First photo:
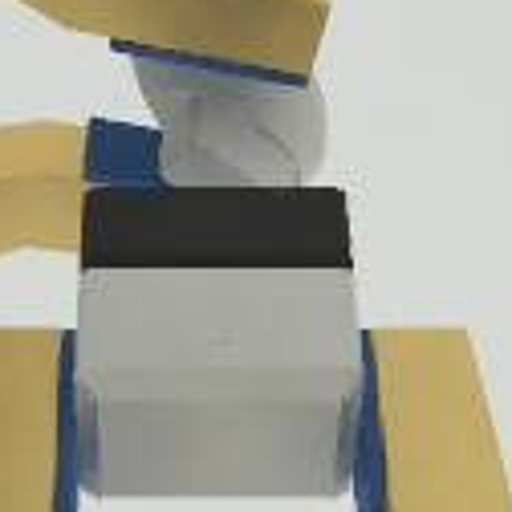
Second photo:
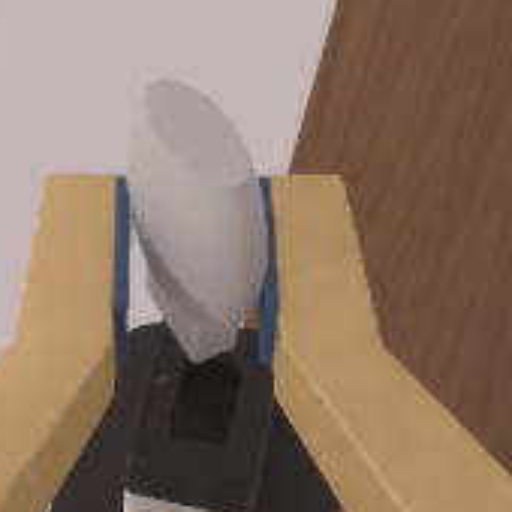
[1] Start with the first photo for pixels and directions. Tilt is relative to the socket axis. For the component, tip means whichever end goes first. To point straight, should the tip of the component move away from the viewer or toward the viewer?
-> away

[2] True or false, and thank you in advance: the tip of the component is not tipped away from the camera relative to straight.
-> True

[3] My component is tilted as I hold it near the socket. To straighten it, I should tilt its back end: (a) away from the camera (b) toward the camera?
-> b

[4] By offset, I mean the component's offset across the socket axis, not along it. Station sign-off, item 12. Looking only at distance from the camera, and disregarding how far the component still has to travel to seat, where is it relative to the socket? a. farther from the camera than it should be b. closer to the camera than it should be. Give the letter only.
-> a

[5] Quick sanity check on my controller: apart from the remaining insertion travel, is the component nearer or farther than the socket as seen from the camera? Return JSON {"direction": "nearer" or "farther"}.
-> {"direction": "farther"}

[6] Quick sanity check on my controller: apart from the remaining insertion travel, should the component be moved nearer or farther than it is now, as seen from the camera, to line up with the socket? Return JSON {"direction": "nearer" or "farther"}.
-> {"direction": "nearer"}

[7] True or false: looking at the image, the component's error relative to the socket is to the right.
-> True

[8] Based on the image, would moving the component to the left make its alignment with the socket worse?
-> No

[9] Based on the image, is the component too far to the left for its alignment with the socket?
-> No
